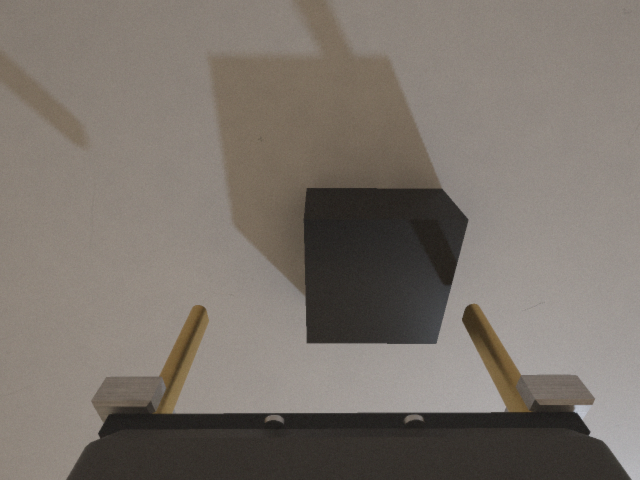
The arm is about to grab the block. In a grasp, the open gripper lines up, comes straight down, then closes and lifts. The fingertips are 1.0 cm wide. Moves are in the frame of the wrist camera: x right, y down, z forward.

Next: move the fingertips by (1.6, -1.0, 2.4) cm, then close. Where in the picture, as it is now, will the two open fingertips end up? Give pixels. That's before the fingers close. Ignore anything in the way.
(261, 282) and (476, 281)

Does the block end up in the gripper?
Yes

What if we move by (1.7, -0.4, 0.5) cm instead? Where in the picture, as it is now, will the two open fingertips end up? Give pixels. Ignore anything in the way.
(255, 302) and (500, 300)

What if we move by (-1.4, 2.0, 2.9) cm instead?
(199, 344) and (407, 343)
